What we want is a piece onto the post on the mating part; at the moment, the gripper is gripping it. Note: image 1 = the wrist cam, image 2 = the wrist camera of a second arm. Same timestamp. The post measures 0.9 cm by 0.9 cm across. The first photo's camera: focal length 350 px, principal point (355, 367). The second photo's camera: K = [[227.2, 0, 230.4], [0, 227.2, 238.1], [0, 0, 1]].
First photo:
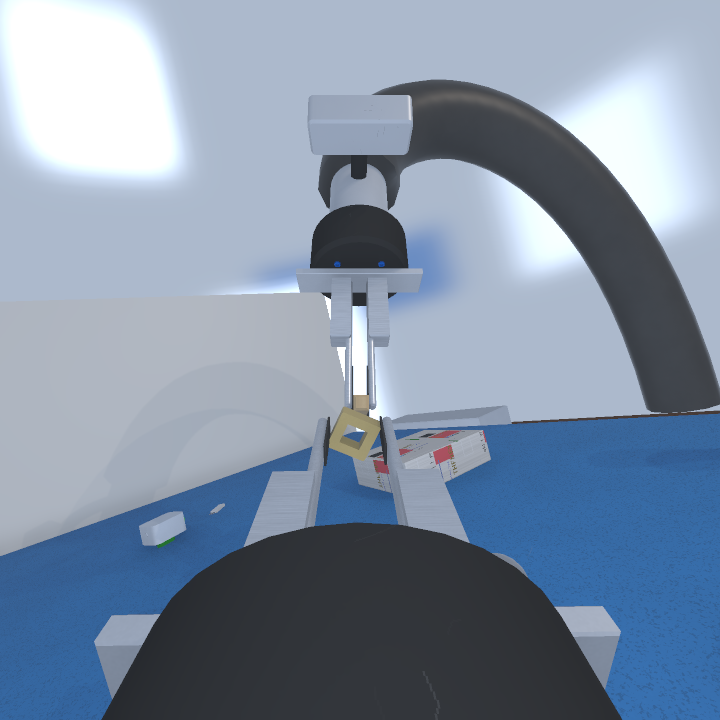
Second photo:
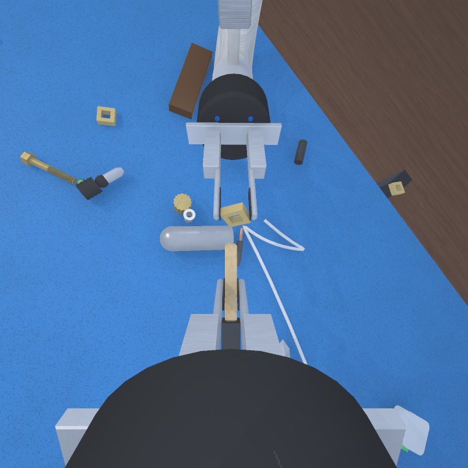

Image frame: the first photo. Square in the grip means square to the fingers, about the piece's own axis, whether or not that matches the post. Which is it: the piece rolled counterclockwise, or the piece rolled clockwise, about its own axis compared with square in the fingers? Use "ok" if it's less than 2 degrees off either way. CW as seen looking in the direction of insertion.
Clockwise

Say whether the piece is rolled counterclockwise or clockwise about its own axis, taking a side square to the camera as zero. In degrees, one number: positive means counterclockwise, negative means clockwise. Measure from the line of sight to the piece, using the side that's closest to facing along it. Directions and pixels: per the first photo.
-21

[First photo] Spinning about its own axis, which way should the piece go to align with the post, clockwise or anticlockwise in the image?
It should go anticlockwise.

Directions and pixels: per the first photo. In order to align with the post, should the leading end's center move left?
No

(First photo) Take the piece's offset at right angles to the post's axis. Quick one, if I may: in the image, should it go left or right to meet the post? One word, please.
right

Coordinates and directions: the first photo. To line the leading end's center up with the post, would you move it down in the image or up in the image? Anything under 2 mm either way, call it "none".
Up

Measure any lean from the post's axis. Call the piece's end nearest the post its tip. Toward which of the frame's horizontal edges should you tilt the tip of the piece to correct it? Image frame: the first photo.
Toward the bottom edge

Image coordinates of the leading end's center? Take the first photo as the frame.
(353, 430)

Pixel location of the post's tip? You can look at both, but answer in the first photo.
(361, 402)

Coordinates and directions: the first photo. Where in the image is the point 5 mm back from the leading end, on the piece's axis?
(353, 434)

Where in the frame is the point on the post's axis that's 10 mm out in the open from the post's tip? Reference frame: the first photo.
(361, 400)

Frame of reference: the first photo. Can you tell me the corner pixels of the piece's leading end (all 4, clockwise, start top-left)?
(343, 405), (380, 421), (363, 453), (327, 439)

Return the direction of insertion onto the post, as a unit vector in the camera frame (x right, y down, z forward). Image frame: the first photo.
[0.00, 0.19, 0.98]

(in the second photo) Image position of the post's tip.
(230, 243)

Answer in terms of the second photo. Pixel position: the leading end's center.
(235, 219)

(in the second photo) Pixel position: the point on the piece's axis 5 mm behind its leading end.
(235, 214)

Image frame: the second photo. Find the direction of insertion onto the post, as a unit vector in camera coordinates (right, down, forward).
[0.00, 1.00, -0.04]

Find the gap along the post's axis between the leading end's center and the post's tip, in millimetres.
21.1 mm

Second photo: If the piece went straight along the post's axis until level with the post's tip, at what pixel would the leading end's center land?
(235, 243)

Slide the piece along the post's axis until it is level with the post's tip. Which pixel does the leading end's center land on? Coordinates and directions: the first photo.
(354, 430)
